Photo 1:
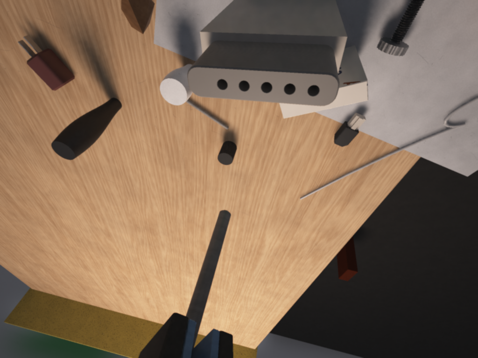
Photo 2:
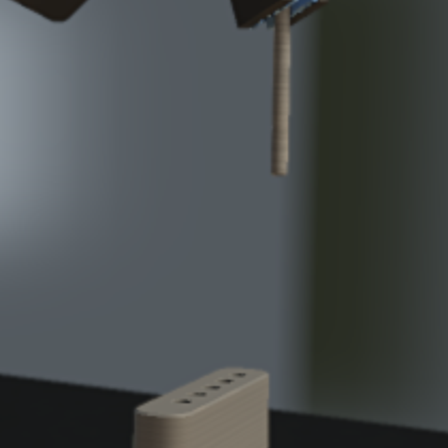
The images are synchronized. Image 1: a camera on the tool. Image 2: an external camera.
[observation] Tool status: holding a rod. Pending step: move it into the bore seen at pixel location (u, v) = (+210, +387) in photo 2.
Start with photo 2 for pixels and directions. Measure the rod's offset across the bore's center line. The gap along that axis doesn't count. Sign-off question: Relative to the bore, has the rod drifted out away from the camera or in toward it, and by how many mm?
In toward the camera, 13.9 mm
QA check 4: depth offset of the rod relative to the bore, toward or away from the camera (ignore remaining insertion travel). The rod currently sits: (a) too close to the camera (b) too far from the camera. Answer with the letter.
a
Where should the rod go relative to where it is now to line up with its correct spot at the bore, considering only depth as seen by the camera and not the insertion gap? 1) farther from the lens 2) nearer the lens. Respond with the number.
1
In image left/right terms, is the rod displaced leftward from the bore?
No
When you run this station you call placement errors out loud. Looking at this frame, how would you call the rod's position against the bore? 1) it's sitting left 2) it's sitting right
2
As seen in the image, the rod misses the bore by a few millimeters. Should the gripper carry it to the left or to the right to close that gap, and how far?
To the left, 18.4 mm
